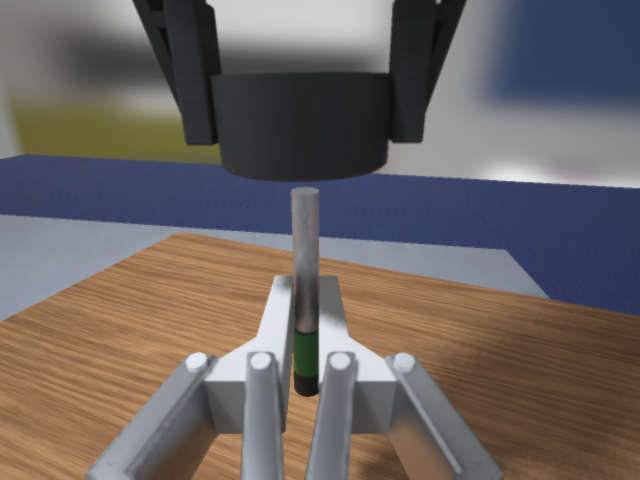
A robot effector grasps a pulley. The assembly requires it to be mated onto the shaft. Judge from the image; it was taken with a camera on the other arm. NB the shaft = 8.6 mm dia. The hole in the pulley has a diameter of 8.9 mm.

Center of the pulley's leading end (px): (305, 162)
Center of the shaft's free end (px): (305, 190)
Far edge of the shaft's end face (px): (305, 187)
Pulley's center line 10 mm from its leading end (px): (303, 119)
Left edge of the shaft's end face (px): (291, 191)
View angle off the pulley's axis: 79°
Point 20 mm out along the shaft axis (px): (303, 122)
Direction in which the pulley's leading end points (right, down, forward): [0.02, 0.92, 0.40]
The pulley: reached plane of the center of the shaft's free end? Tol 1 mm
No
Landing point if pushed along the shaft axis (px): (305, 209)
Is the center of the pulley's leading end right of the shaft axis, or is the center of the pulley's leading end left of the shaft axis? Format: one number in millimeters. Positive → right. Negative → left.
0.1
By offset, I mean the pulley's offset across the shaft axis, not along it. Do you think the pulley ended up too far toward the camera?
Yes
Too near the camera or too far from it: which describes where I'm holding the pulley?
Too near the camera.
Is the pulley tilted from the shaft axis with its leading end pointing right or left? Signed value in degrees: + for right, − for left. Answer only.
1
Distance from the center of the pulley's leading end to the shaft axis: 18.0 mm
